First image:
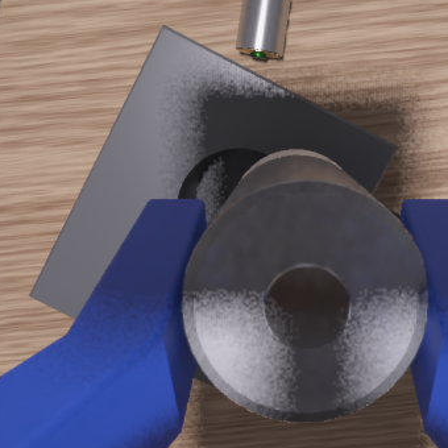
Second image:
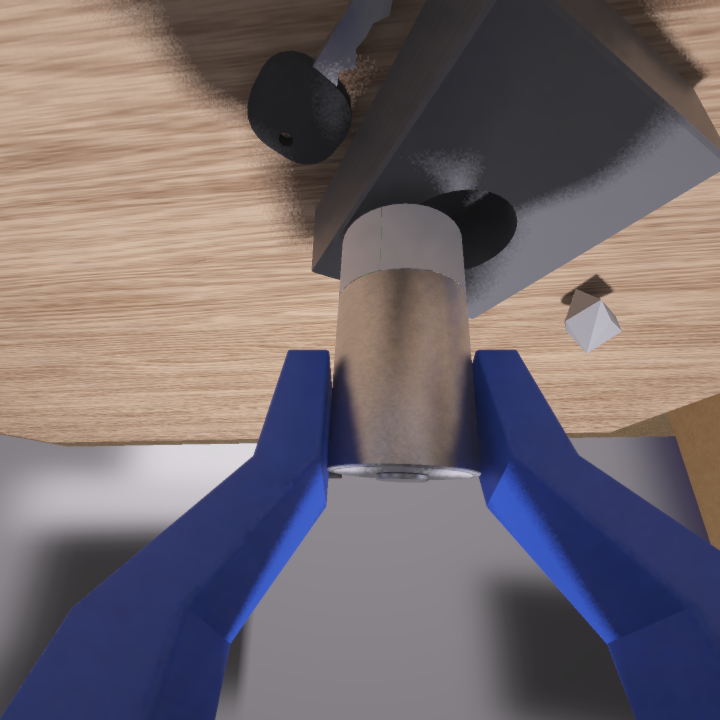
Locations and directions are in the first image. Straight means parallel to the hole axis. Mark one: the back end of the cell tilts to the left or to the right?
right
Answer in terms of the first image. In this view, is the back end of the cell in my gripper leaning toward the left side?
No
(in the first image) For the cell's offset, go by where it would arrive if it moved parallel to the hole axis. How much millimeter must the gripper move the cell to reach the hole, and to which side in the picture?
15.0 mm to the left
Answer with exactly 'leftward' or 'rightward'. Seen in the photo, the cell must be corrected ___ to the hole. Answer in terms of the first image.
leftward
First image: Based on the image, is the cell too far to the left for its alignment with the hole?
No
